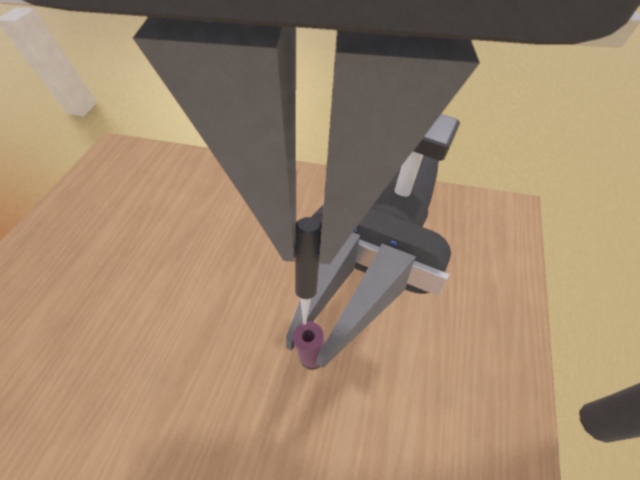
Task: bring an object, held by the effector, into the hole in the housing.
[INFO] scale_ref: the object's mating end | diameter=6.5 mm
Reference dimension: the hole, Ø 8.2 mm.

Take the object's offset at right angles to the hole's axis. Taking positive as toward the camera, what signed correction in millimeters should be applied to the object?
+1.4 mm
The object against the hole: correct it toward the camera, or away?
toward the camera
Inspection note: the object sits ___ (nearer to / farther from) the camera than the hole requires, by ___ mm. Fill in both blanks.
Farther from, 1.4 mm
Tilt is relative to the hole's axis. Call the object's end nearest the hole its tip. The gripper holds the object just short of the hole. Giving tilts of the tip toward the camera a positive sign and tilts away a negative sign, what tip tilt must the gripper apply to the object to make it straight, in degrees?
-7°
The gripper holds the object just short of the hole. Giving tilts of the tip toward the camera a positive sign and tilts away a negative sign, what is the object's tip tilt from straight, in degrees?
+7°
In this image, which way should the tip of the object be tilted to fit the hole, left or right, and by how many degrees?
Right, 8 degrees
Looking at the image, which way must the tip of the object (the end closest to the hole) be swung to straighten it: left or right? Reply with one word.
right
